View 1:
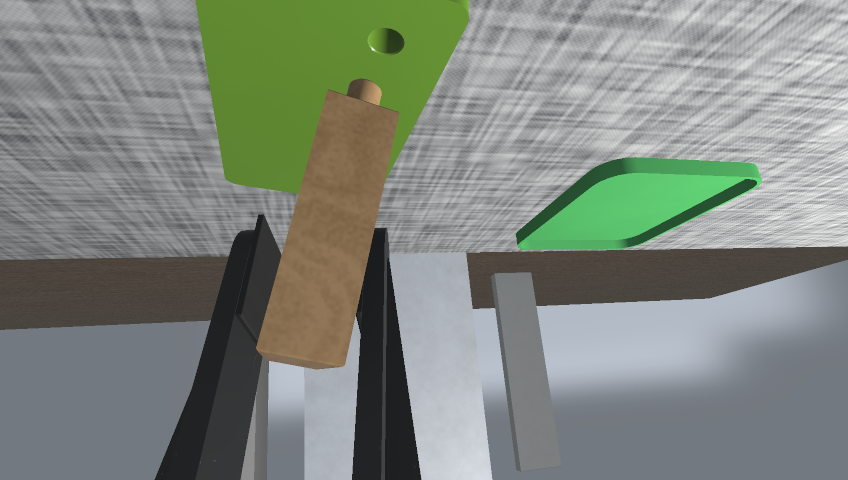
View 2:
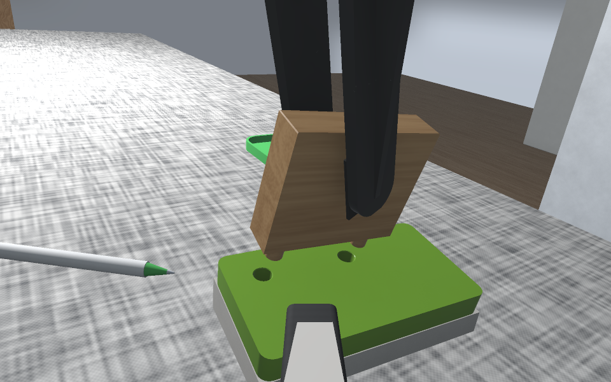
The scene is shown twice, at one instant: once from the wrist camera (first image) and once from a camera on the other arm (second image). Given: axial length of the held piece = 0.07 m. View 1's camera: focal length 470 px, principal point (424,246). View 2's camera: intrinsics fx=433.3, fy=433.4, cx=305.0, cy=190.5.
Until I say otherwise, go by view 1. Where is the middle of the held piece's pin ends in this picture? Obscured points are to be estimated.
(352,131)
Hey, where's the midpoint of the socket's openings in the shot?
(368,95)
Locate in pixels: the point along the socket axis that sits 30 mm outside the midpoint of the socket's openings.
(361,181)
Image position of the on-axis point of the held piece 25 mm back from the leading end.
(333,206)
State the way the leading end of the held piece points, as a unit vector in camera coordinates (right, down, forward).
[0.17, -0.94, 0.31]
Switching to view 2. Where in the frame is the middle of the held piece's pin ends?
(317,248)
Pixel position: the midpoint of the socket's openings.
(306,264)
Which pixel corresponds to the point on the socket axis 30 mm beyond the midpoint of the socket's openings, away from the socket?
(315,215)
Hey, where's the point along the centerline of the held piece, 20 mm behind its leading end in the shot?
(329,217)
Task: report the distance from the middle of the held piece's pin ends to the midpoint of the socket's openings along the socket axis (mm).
13 mm
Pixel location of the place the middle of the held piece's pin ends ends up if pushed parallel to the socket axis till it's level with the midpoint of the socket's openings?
(313,268)
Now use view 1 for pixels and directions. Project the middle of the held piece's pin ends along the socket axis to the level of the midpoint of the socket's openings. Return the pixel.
(355,97)
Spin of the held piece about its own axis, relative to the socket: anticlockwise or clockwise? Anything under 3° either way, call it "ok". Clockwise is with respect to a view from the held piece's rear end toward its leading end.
ok
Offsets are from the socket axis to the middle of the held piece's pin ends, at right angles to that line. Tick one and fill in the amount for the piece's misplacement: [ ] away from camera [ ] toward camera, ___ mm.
Away from camera, 2 mm
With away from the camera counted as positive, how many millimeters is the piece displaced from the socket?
2 mm
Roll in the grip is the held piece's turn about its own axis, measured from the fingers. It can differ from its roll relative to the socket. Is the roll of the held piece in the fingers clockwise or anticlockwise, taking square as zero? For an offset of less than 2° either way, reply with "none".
clockwise
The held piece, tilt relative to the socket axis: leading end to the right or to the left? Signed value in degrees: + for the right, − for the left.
8
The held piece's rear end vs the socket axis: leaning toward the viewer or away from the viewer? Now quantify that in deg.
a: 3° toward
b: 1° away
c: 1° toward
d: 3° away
d
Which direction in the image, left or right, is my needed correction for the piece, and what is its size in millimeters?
Right, 4 mm
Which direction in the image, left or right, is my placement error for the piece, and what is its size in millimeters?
Left, 4 mm
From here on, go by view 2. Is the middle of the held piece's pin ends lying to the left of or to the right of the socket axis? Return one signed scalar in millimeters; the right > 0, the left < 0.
4
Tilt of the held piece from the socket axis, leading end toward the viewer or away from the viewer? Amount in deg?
away, 4°
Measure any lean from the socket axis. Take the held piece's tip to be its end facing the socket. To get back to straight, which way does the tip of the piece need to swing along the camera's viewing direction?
Toward the camera
